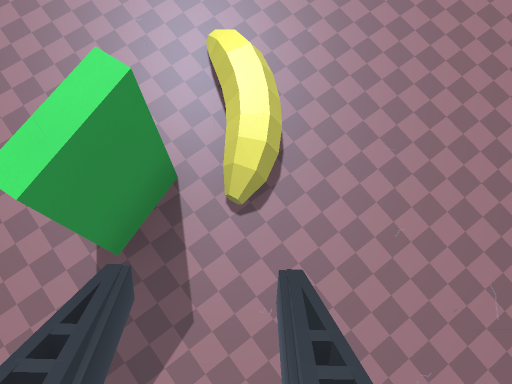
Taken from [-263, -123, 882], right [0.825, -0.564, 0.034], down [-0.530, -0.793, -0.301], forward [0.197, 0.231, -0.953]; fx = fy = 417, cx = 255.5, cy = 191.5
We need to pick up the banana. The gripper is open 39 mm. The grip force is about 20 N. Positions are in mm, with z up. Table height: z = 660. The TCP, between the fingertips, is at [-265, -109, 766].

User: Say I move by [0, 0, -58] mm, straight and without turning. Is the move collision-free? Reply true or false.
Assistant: true
